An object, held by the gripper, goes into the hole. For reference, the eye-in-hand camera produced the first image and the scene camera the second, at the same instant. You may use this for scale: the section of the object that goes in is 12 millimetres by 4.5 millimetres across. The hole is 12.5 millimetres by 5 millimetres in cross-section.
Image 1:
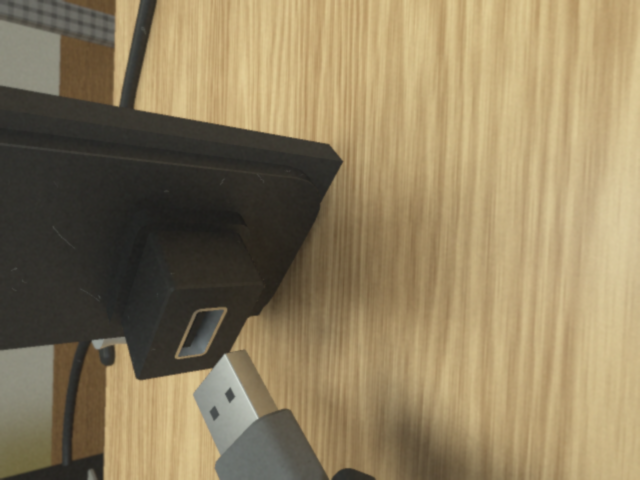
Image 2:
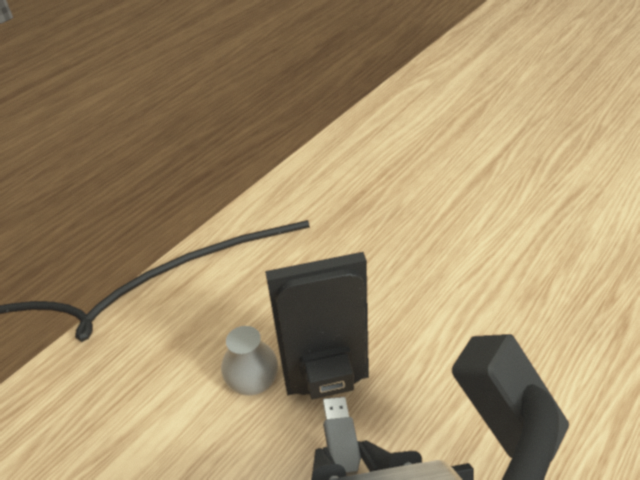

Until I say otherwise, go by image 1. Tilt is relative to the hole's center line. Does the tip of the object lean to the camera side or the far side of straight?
It leans to the camera side, by 7°.

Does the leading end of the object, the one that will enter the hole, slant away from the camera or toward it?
toward

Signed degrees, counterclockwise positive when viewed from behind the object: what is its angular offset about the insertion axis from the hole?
-9

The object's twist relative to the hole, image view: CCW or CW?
CW

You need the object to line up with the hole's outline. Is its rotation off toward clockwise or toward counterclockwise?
It's off toward clockwise.

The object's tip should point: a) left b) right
b

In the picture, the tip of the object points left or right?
left

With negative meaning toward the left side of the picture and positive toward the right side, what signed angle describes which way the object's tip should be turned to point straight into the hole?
+5°

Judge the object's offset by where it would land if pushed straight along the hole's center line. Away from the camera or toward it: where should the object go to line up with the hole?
Toward it

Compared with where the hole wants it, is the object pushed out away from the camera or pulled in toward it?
Pushed out
